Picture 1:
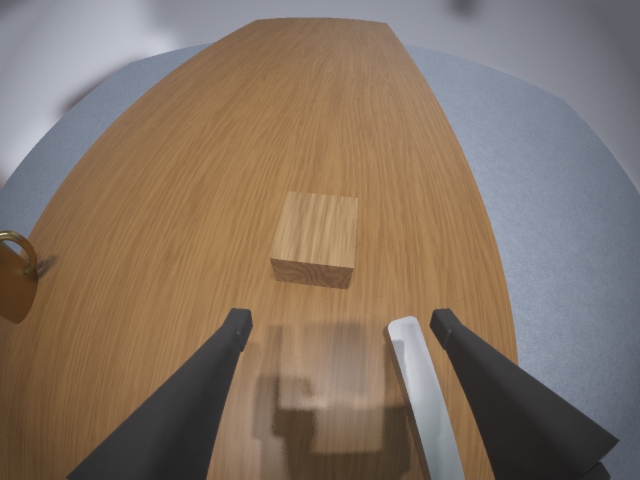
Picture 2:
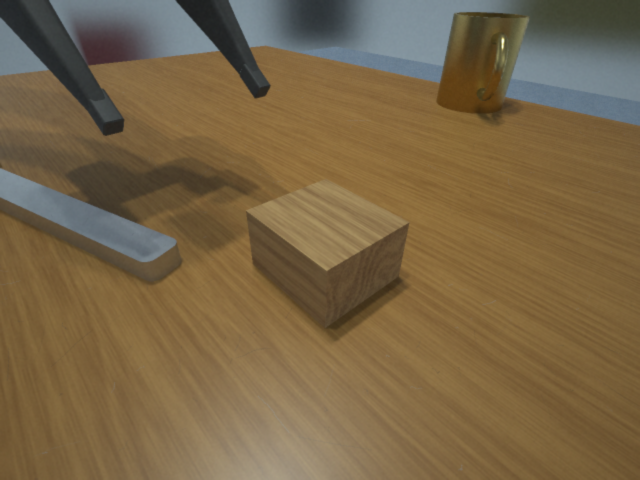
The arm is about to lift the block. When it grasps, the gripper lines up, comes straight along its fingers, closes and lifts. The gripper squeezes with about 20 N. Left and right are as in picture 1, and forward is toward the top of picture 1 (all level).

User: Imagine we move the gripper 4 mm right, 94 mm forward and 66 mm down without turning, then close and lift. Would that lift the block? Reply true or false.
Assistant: false
